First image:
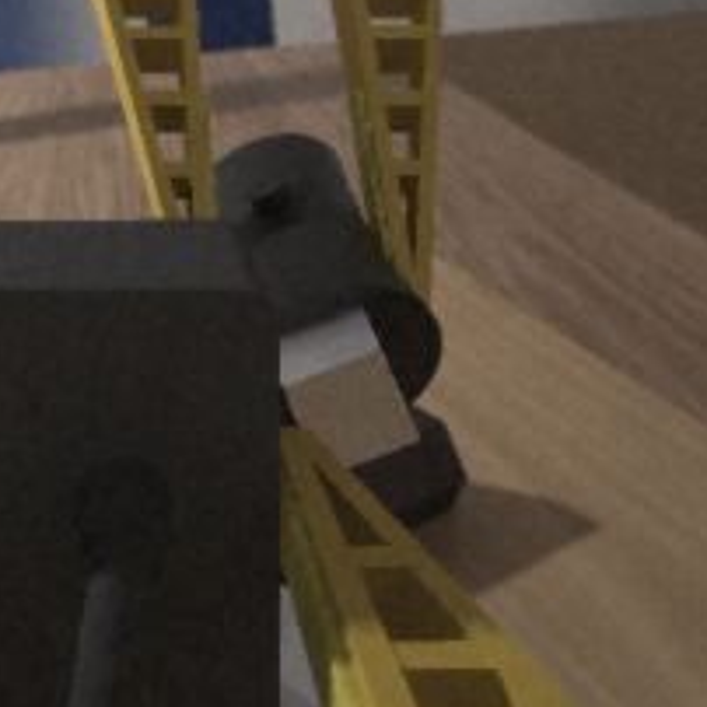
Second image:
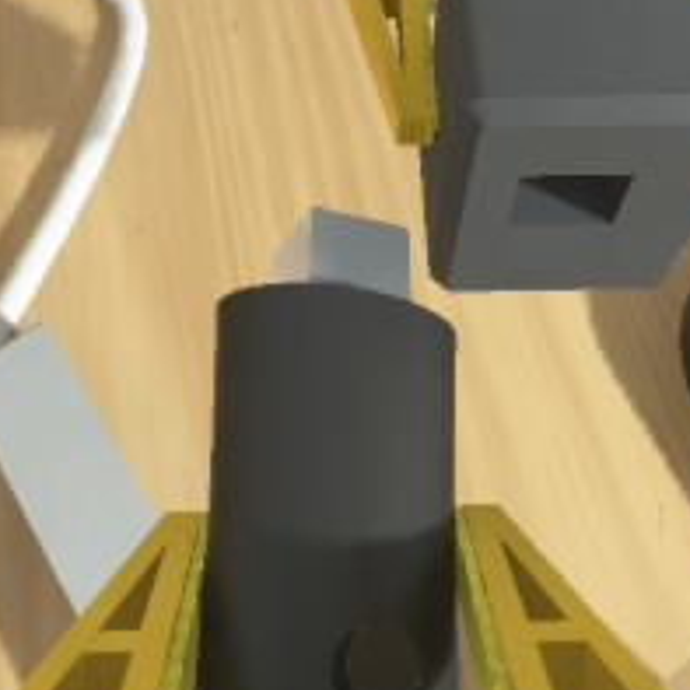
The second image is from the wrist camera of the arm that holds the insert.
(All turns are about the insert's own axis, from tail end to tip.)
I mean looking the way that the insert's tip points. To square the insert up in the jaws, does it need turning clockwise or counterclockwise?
counterclockwise

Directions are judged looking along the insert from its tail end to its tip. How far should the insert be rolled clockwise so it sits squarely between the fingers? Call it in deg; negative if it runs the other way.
-24

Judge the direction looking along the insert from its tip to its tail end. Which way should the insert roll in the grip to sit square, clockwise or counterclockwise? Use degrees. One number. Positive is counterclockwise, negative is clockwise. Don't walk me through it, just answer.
-24

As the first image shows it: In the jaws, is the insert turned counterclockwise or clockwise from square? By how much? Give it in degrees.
counterclockwise, 24°
